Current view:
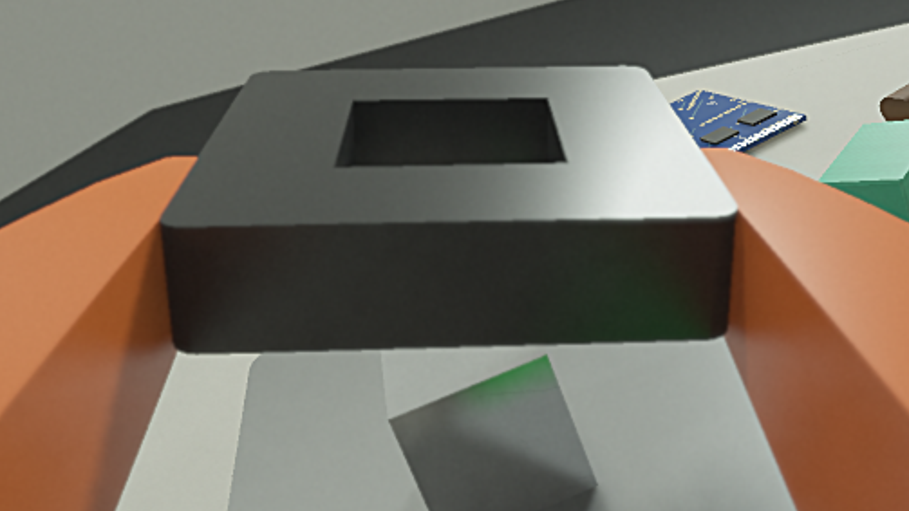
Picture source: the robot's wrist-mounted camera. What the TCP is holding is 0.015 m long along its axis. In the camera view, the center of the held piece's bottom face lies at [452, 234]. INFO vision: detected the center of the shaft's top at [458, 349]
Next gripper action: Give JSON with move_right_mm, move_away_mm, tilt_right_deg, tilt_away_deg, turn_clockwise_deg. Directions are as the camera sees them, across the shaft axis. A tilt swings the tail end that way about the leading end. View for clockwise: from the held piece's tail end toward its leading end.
{"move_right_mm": -5.5, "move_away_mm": 7.7, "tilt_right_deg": -19, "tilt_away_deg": 5, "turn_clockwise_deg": -7}
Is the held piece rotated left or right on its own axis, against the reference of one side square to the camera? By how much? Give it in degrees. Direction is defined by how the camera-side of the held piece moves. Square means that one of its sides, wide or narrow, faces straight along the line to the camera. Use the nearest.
0°
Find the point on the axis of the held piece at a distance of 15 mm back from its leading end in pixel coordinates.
[451, 130]
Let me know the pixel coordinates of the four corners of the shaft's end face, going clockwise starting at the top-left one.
[380, 345], [518, 289], [547, 354], [387, 419]
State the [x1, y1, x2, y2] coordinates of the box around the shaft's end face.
[380, 289, 547, 419]
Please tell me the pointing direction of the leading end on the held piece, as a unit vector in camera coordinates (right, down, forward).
[0.00, 0.95, 0.31]
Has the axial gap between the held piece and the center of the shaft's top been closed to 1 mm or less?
No
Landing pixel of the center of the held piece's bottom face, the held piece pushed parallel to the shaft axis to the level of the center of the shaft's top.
[502, 356]
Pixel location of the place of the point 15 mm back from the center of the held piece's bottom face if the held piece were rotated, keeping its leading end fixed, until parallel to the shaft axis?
[413, 136]
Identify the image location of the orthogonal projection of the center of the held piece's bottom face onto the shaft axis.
[409, 232]
